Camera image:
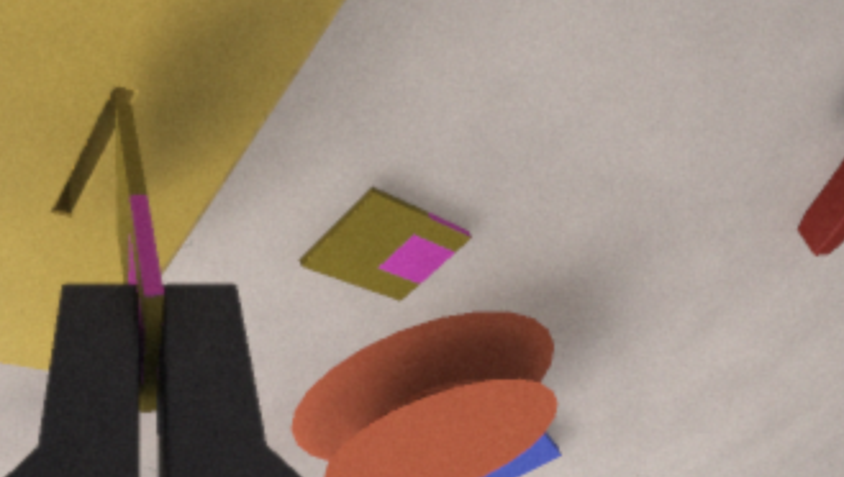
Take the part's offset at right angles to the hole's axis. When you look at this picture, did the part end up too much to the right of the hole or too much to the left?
right
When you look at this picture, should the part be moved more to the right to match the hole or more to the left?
left
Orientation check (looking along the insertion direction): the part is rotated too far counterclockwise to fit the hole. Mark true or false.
True
